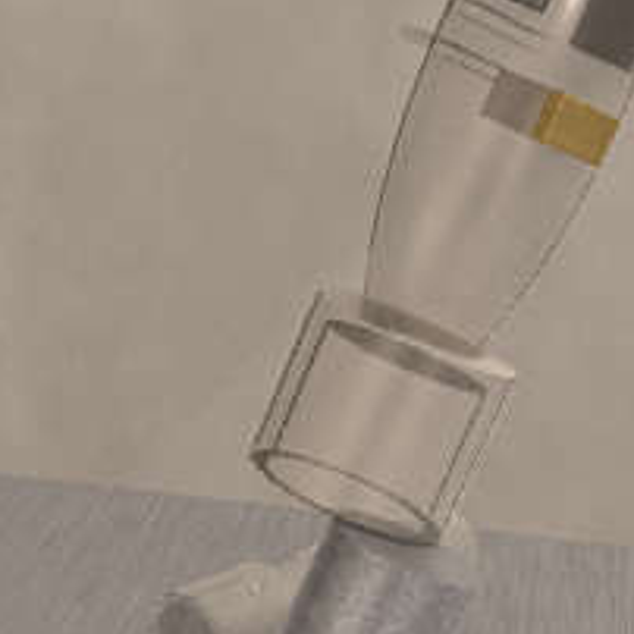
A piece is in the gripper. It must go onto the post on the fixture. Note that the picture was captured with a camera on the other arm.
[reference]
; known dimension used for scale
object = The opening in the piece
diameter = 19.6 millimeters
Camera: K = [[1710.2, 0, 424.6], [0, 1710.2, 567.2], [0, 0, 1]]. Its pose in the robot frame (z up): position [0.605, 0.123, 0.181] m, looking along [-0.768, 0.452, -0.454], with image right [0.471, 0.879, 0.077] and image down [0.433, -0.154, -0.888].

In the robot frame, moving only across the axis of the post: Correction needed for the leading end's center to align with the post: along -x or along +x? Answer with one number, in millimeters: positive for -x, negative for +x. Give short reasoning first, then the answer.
Move right ≈ 8.8 mm, along [0.58, 0.75, -0.32]
Move farther from the camera ≈ -9.2 mm, along [-0.81, 0.53, -0.23]
x: 8.8 × 0.58 + -9.2 × -0.81 = 12.6 mm
Final answer: -12.6

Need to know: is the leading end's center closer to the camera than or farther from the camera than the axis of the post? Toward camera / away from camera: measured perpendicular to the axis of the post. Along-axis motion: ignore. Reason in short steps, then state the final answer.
Leading end at (346, 495), post at (408, 548)
Gap along the axis ≈ 0.4 mm
Pushed straight on, it lands at (345, 498)
Its miss has a component of 18.8 px farther from the camera
Scale that way ≈ 2.04 px/mm
Offset = 18.8 / 2.04 = 9.2 mm
Final answer: farther

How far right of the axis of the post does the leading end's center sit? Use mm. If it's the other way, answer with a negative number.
-8.8

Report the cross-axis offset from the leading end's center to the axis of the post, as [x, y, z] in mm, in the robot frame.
[12.6, 1.6, -0.7]

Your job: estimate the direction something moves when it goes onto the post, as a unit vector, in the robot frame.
[0.00, -0.40, -0.92]

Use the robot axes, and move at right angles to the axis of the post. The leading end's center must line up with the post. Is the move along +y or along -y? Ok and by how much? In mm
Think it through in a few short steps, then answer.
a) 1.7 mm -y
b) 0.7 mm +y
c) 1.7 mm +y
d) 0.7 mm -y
Move right ≈ 8.8 mm, along [0.58, 0.75, -0.32]
Move farther from the camera ≈ -9.2 mm, along [-0.81, 0.53, -0.23]
y: 8.8 × 0.75 + -9.2 × 0.53 = 1.7 mm
Final answer: c

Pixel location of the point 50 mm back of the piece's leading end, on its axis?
(528, 75)

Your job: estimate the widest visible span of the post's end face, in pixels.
166 px

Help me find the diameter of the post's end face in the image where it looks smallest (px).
39 px

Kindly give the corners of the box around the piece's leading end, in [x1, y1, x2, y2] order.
[247, 448, 442, 543]

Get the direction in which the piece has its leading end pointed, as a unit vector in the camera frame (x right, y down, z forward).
[-0.40, 0.88, 0.24]

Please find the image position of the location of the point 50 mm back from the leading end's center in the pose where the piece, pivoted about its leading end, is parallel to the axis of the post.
(537, 79)

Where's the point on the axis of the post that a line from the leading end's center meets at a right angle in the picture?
(409, 545)
